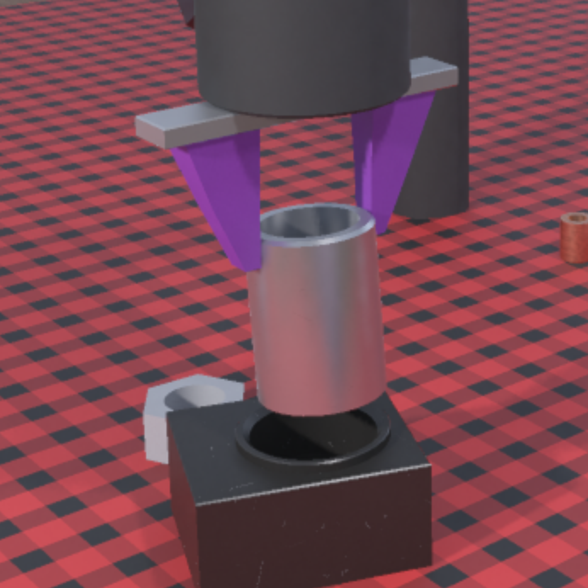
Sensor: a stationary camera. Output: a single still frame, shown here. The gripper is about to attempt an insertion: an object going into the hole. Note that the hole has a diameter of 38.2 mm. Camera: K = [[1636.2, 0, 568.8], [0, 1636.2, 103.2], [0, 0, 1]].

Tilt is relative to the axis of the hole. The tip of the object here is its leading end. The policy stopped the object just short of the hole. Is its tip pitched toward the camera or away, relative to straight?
Its tip is pitched toward the camera.
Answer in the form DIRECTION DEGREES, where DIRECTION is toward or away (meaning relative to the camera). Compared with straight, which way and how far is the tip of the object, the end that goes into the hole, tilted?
toward 3
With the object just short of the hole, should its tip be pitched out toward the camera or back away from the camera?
Back away from the camera
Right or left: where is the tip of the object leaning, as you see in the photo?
right
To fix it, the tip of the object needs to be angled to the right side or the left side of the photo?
It needs to be angled to the left side.
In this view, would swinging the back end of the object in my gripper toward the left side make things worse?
Yes
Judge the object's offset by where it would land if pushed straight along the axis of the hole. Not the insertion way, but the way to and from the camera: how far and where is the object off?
4.4 mm too close to the camera
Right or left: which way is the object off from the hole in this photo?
It's off to the right.
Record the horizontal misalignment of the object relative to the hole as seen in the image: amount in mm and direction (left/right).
3.1 mm right
